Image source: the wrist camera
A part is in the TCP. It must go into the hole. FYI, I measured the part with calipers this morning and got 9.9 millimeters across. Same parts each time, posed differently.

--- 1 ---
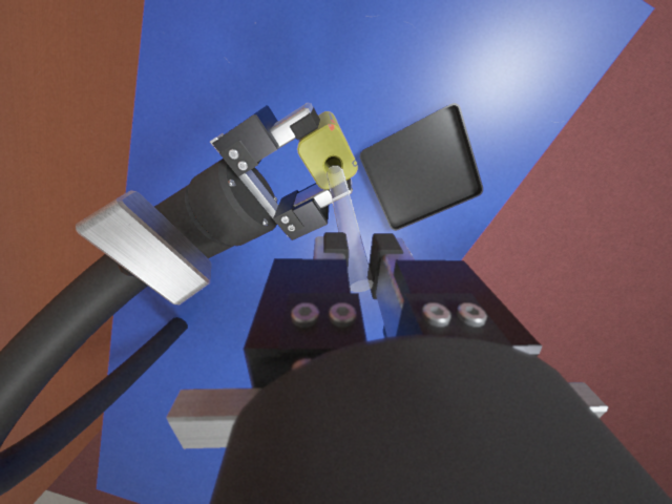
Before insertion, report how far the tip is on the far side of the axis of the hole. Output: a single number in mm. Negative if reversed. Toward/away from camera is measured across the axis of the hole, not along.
0.1

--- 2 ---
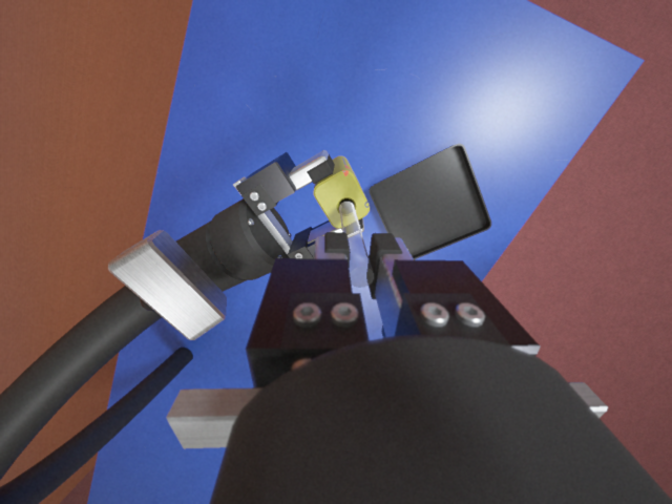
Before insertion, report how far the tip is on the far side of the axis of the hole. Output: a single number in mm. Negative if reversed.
0.0

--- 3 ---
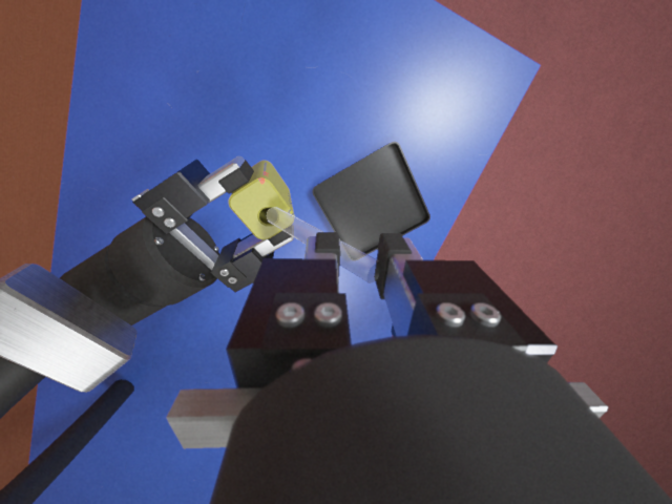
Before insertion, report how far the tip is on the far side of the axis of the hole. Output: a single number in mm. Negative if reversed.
-4.2
